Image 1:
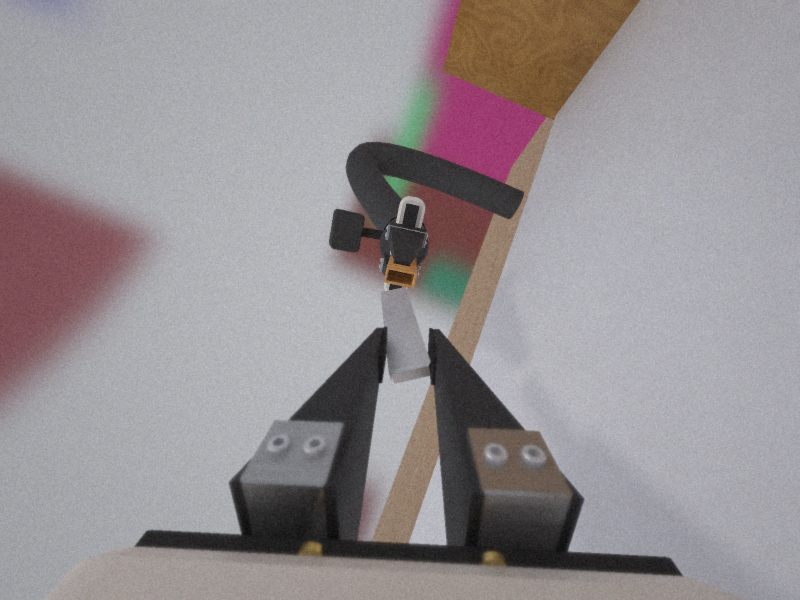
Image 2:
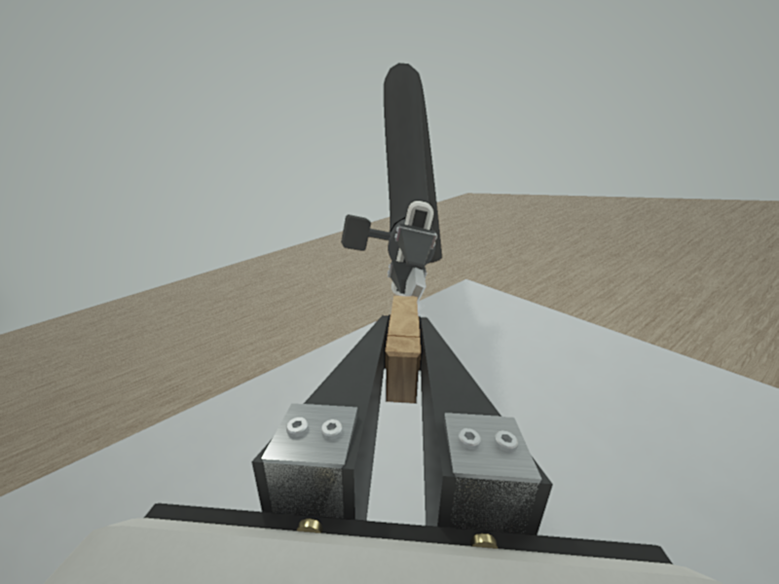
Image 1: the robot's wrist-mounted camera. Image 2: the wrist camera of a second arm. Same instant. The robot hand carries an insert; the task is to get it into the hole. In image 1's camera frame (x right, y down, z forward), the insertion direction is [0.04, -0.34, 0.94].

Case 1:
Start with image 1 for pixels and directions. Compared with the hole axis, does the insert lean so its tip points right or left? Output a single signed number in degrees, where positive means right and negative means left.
-8
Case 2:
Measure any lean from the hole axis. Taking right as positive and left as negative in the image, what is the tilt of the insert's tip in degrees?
-8°
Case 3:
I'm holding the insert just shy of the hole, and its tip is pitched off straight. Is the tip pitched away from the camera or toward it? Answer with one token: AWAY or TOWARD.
TOWARD
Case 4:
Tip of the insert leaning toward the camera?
Yes
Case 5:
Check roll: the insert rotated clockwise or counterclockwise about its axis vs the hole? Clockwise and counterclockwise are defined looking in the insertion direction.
counterclockwise
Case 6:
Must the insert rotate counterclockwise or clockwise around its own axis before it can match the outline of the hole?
clockwise
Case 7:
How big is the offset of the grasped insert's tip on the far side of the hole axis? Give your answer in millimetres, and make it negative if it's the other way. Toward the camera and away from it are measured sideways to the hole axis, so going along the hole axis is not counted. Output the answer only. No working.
6
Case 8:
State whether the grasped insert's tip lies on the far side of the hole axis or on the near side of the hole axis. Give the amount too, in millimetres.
far side, 6 mm
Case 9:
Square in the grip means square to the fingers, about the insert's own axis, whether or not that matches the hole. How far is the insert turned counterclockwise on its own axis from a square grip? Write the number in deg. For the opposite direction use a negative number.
12
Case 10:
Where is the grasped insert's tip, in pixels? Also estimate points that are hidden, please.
x=394, y=293
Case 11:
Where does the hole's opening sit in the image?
x=400, y=277
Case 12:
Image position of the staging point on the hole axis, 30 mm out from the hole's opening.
x=398, y=288
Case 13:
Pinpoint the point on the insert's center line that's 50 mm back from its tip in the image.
x=400, y=323
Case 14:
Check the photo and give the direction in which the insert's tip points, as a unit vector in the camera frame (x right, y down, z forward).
[-0.10, -0.39, 0.92]
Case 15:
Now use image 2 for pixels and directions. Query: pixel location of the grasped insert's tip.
x=414, y=297
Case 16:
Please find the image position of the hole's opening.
x=404, y=315
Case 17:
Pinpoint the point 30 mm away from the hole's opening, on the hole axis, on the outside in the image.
x=405, y=297
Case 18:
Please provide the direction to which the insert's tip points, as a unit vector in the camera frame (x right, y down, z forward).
[-0.08, 0.22, -0.97]
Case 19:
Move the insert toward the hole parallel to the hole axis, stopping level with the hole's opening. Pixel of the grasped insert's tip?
x=415, y=312
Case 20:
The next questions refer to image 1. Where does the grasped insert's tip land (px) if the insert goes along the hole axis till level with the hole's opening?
x=395, y=284
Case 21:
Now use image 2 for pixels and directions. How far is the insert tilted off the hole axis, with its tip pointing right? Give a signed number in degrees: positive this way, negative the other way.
-1
